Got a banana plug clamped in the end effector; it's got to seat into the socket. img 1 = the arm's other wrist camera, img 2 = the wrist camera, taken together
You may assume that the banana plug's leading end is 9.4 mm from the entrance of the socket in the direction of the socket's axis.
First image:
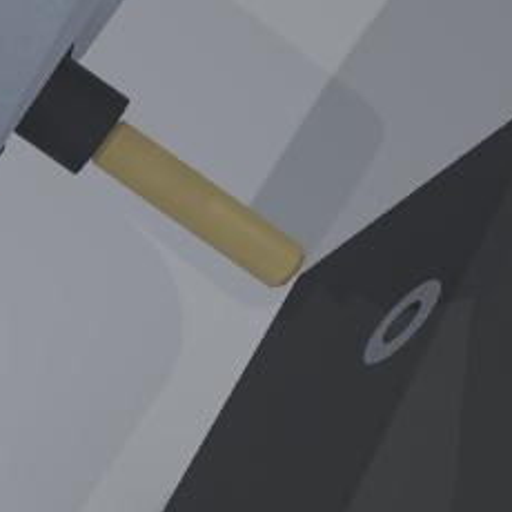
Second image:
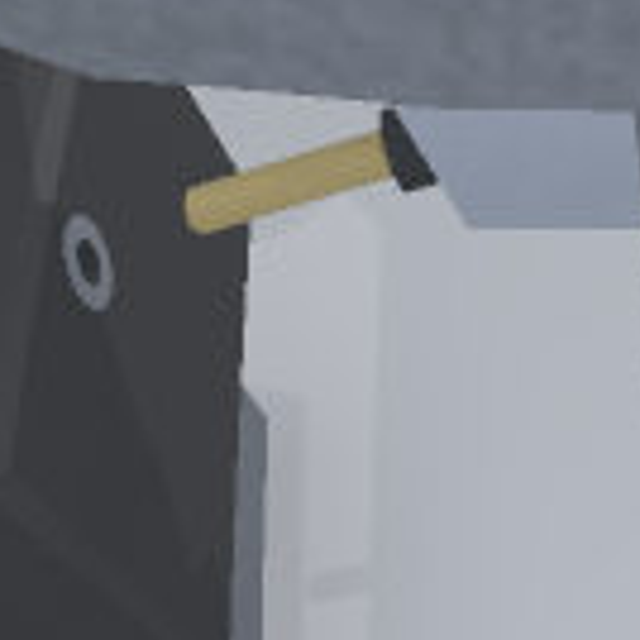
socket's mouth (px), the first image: (401, 322)
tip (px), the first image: (292, 271)
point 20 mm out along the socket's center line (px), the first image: (193, 169)
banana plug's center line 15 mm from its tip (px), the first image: (133, 159)
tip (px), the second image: (190, 213)
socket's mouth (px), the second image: (88, 262)
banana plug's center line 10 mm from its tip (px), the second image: (301, 179)
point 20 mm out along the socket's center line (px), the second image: (309, 206)
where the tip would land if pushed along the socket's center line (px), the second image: (91, 239)
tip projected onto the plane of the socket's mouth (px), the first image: (391, 344)

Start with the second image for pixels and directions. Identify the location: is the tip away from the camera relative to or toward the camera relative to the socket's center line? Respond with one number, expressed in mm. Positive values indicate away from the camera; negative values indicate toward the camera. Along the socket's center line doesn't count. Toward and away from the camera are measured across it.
1.6

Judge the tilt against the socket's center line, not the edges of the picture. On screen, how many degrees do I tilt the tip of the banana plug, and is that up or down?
3°, up

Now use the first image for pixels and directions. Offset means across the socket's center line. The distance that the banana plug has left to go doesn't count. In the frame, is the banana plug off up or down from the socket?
down
